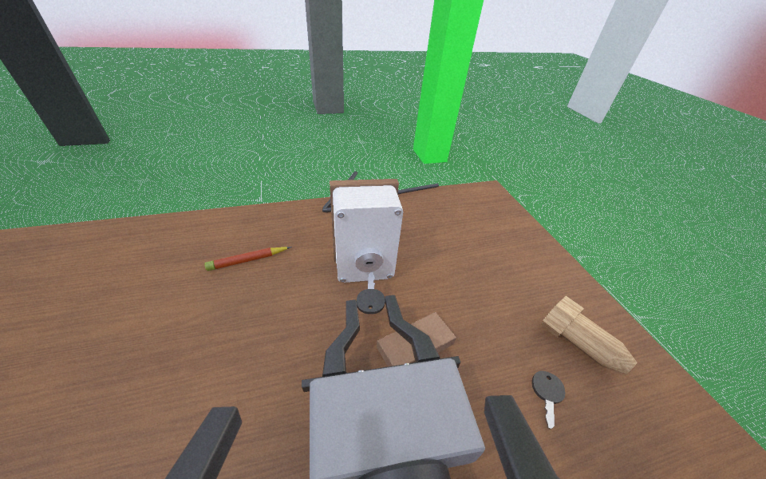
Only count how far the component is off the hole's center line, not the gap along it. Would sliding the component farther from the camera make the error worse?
Yes
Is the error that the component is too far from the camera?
Yes
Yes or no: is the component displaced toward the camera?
No
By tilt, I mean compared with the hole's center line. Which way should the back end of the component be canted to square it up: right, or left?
It should be canted right.
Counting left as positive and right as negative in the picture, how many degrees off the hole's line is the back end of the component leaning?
10°
